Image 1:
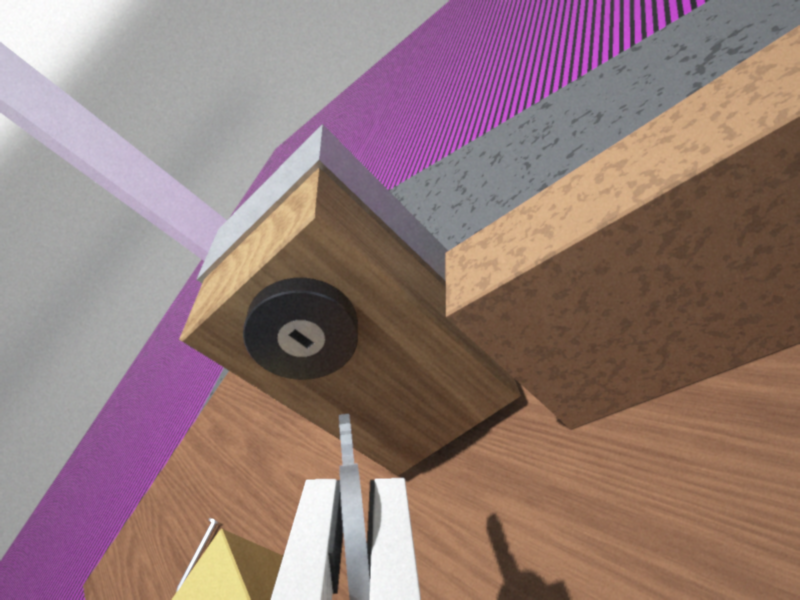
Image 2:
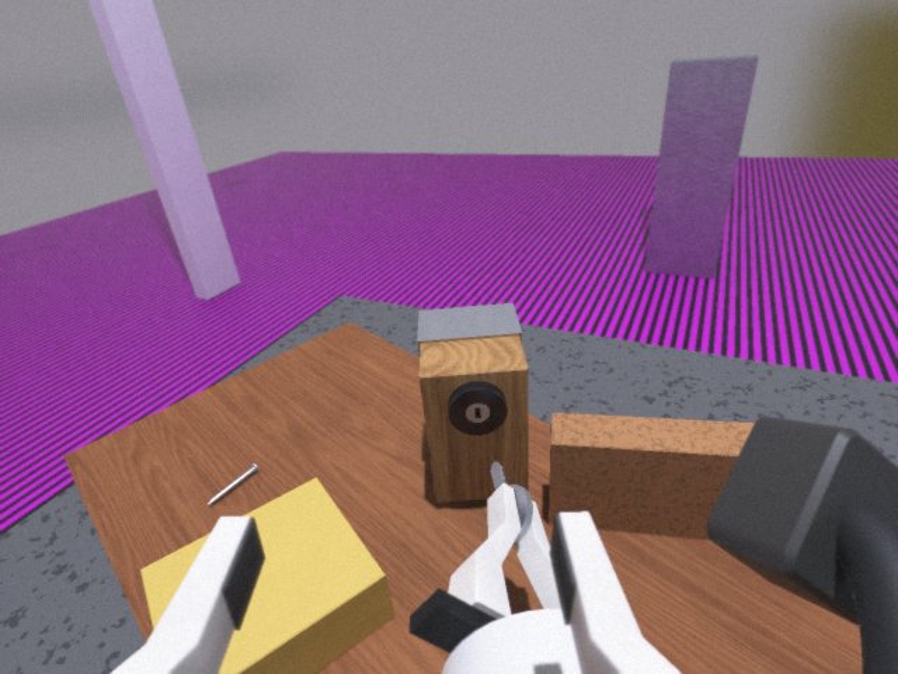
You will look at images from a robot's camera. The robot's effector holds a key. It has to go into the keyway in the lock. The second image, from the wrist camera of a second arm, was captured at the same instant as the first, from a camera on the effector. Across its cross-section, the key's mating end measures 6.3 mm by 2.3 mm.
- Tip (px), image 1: (344, 417)
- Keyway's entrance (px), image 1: (301, 338)
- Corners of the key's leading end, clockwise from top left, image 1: (338, 414), (349, 413), (349, 419), (339, 421)
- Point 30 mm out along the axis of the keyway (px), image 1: (292, 425)
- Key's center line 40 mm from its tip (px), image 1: (359, 591)
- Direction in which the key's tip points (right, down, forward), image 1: [-0.15, -0.51, 0.85]
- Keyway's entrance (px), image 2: (477, 413)
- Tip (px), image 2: (495, 463)
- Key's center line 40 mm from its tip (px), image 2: (513, 534)
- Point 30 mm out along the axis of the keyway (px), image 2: (482, 455)
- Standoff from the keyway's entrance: 25.7 mm
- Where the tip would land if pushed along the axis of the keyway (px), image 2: (490, 427)
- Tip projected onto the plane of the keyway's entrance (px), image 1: (343, 345)

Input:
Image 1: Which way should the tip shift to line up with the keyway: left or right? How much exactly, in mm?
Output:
Left, 11.3 mm

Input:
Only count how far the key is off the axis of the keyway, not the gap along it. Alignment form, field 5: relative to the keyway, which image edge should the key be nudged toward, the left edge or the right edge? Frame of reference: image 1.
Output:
Left edge

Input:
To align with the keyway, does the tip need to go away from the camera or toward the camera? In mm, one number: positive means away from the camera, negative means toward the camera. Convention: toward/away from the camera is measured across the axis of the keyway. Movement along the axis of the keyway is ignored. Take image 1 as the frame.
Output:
-2.0

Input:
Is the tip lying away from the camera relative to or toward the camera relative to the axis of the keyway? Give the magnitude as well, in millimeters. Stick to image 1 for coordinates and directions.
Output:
Away, 2.0 mm

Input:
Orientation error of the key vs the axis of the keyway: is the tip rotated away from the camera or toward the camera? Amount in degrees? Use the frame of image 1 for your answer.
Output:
Away, 4°

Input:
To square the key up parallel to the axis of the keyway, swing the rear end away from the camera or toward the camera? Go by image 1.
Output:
Away

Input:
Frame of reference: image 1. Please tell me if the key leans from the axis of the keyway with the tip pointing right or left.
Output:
Left

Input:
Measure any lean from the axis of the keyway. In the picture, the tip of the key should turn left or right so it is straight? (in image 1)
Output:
right

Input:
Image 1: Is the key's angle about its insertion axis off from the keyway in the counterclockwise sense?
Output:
No.

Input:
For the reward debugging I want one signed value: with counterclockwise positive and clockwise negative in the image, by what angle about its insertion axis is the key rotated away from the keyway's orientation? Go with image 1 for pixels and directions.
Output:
-42°
